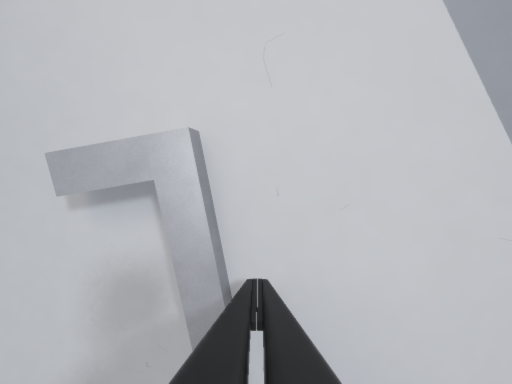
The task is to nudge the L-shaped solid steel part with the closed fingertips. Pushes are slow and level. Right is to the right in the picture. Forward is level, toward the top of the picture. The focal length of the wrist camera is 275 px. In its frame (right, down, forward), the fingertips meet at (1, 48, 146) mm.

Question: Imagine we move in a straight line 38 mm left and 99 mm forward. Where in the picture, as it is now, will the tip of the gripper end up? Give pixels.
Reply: (178, 89)

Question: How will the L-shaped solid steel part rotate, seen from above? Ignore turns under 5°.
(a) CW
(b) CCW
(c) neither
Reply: c
